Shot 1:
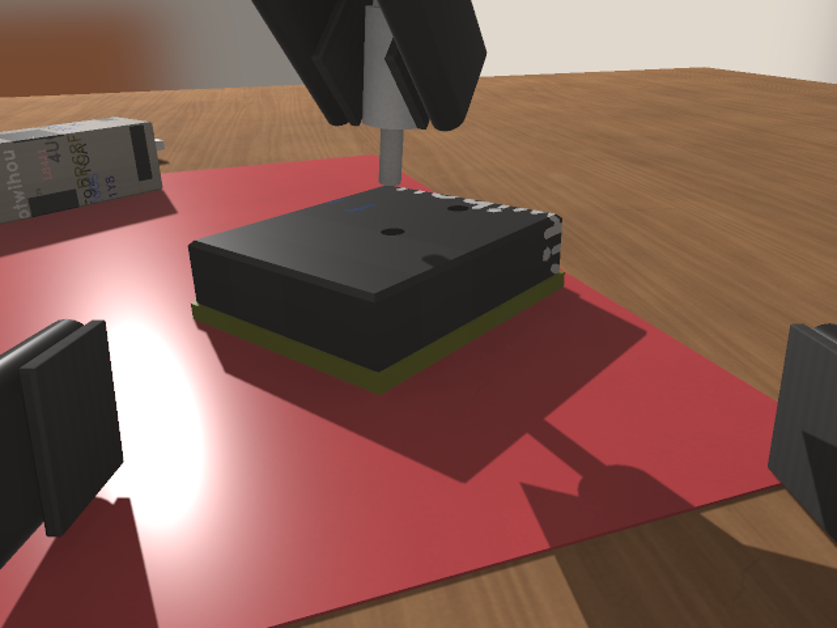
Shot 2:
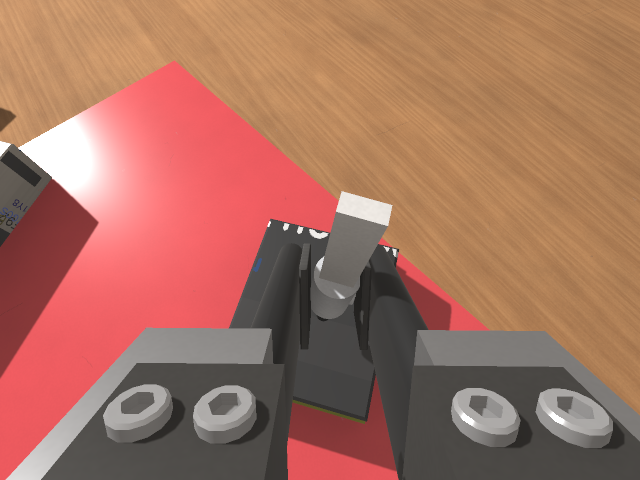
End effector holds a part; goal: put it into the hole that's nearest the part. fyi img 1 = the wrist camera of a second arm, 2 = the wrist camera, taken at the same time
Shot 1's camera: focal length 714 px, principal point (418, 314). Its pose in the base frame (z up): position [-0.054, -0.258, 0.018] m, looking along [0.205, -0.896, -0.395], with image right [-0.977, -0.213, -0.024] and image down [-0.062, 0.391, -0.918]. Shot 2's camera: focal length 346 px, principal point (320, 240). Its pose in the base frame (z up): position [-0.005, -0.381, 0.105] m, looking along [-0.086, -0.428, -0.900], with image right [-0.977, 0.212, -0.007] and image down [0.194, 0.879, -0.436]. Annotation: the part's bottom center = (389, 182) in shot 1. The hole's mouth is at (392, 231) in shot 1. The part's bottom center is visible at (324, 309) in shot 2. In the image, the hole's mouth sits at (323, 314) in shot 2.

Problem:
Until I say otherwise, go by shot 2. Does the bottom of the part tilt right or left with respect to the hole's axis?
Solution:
left
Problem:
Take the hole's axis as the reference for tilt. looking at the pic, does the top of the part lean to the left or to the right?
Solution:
right
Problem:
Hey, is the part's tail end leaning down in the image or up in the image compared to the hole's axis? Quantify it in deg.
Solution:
0 deg
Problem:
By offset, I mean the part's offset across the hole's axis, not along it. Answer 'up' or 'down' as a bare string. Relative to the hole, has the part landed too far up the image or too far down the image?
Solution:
down
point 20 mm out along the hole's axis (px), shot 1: (389, 145)
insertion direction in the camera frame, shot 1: [0.02, 0.92, 0.40]
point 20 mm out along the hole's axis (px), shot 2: (323, 299)
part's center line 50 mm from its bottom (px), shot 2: (345, 255)
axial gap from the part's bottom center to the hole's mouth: 1.18 cm
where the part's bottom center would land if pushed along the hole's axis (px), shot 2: (324, 317)
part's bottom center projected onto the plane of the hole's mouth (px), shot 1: (391, 233)
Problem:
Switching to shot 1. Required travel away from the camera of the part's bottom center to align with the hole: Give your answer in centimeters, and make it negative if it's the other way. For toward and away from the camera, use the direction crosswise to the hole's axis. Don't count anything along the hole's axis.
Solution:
+0.12
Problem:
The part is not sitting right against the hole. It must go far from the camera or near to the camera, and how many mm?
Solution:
Far from the camera, by 1.2 mm.
